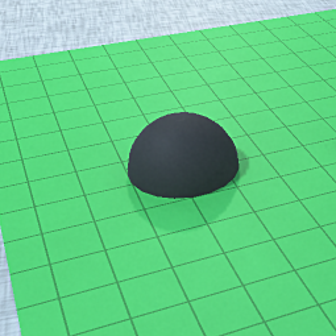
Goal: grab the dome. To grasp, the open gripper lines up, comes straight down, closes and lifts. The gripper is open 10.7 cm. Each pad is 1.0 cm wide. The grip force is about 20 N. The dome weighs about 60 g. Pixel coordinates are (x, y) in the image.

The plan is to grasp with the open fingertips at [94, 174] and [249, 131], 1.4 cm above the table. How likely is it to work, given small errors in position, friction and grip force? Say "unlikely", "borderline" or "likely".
borderline
